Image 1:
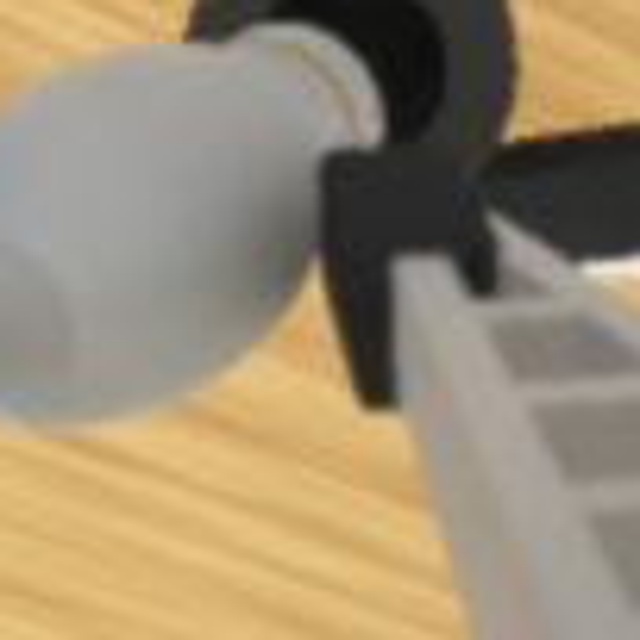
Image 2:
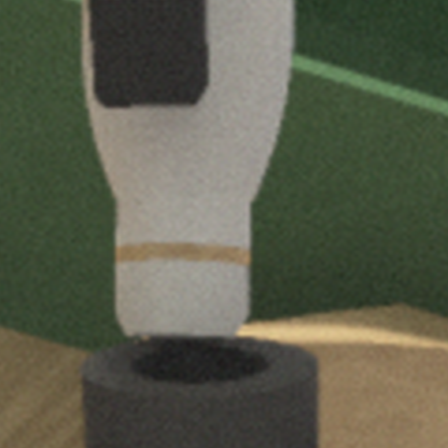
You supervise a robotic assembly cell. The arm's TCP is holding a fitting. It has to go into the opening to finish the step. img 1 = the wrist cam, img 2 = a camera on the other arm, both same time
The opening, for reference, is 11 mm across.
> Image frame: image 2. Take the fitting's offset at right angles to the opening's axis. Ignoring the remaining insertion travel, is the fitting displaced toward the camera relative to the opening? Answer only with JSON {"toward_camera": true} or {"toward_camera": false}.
{"toward_camera": false}
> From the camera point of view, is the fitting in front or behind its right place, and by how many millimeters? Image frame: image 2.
Behind, 2.9 mm
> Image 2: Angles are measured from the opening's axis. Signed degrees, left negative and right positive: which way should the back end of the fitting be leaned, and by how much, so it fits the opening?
-2.7°
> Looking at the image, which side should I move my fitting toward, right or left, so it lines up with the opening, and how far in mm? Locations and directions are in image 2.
Right, 1.5 mm
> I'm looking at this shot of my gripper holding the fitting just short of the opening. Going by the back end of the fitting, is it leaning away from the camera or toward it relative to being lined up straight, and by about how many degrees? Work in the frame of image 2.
Away from the camera, 17.3°
